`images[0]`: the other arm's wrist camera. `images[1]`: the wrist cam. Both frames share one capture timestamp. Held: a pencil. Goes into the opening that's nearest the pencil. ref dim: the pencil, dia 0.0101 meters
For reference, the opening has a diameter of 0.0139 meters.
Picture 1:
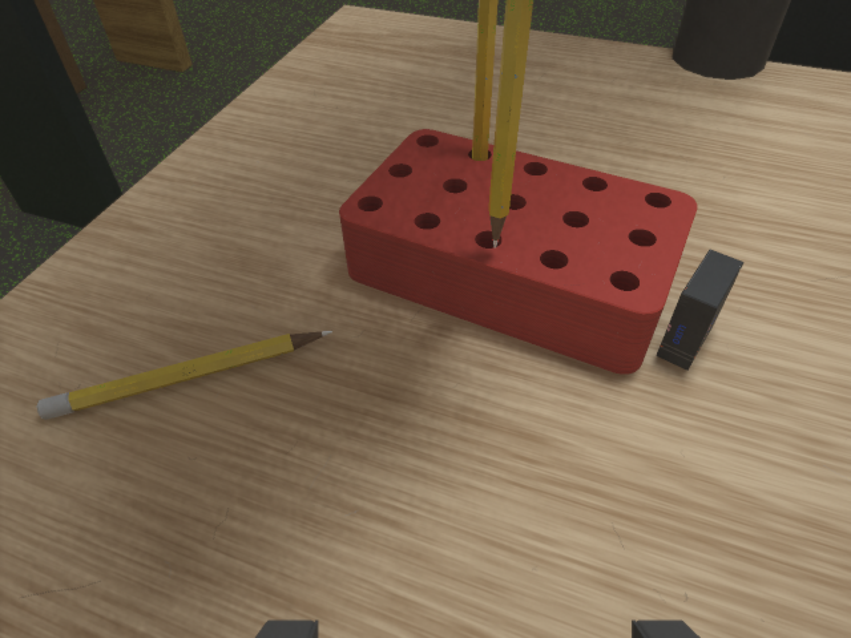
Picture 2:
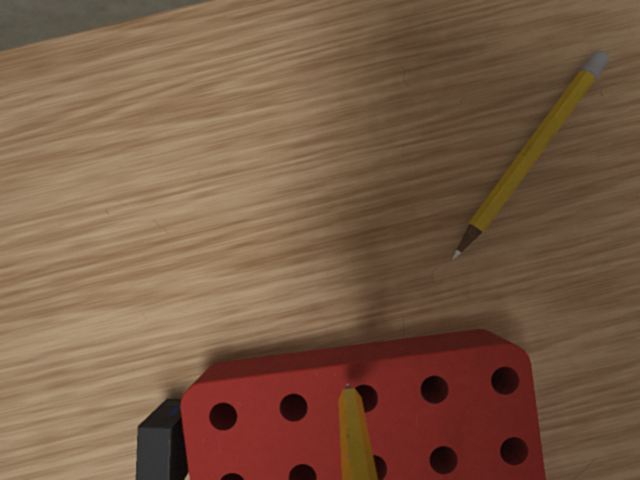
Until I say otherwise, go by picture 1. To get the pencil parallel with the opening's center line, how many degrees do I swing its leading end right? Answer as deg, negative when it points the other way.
1
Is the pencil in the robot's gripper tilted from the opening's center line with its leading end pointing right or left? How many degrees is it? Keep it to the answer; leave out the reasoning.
1 degree left
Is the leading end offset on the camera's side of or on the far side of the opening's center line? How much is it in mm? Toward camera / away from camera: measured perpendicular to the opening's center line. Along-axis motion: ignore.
11 mm to the camera's side
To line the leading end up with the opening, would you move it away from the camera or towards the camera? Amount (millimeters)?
11 mm away
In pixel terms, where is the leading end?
[495, 247]
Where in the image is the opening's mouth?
[488, 239]
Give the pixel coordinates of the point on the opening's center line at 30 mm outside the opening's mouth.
[492, 190]
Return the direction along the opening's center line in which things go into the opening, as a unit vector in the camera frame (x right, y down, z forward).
[0.02, 0.68, 0.74]
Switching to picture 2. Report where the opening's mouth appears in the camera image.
[364, 398]
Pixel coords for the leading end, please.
[348, 385]
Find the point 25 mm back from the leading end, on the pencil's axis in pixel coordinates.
[350, 401]
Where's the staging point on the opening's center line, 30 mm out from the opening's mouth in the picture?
[369, 419]
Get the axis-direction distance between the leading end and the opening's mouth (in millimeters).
4
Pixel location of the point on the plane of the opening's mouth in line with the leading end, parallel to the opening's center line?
[347, 382]
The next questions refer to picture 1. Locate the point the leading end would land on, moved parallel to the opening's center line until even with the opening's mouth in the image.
[494, 253]
